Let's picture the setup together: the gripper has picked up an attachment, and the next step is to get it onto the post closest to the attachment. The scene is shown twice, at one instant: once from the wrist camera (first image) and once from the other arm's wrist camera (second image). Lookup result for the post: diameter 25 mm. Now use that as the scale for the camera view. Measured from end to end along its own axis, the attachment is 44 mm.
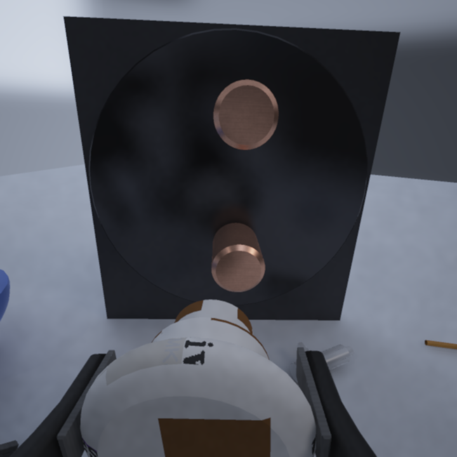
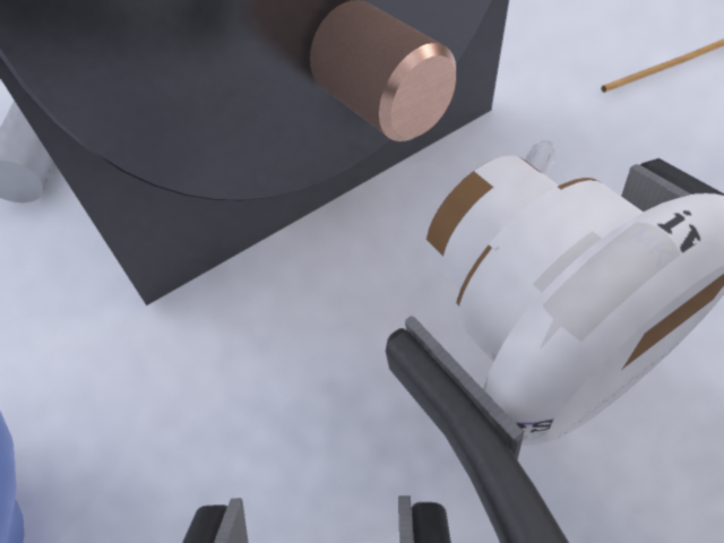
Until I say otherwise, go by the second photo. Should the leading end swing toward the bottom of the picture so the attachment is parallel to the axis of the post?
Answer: yes
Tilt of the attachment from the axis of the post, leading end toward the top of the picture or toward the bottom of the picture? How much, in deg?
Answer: 3 degrees up
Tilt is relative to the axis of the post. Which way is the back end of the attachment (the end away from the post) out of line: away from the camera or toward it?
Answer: Toward it
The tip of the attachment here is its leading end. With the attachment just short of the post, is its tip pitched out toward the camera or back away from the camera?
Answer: Back away from the camera
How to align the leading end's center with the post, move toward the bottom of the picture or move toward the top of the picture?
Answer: up
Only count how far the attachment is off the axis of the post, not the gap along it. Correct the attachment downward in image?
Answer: No
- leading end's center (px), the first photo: [213, 332]
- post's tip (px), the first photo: [238, 271]
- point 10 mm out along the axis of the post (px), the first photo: [240, 282]
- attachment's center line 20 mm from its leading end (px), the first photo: [206, 378]
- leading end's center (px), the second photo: [478, 213]
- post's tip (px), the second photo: [424, 98]
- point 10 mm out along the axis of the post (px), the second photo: [452, 117]
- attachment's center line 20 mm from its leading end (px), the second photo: [544, 271]
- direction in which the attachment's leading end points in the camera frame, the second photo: [-0.55, -0.64, 0.54]
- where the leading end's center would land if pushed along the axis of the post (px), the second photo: [389, 146]
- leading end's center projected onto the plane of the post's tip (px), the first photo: [214, 287]
